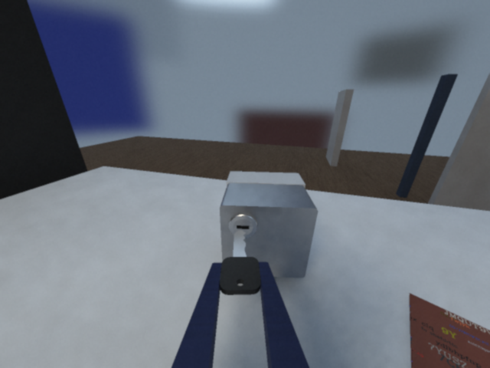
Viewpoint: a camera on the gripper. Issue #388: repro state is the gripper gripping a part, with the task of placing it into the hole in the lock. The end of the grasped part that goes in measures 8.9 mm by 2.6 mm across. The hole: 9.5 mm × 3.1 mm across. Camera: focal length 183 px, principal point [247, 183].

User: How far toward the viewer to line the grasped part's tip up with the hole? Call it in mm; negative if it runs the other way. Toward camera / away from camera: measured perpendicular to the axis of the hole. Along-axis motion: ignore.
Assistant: +1
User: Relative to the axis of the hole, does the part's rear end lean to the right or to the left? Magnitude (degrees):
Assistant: Right, 4.2°
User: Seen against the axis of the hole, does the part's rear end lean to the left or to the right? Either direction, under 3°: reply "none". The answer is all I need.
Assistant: Right
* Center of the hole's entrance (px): [243, 227]
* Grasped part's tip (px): [240, 231]
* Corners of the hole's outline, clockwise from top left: [236, 225], [249, 225], [249, 229], [236, 228]
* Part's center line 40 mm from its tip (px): [240, 280]
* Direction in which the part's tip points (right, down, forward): [-0.03, -0.40, 0.91]
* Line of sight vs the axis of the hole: 37.4°
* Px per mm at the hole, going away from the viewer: 1.1
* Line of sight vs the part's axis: 38.5°
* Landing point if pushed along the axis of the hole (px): [240, 228]
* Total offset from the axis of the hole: 2 mm
